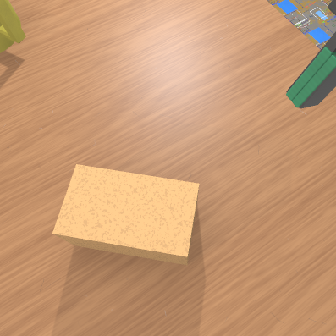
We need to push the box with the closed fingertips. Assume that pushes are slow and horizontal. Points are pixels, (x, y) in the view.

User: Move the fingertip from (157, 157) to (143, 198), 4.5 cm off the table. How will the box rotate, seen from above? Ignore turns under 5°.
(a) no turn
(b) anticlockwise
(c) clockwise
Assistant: c
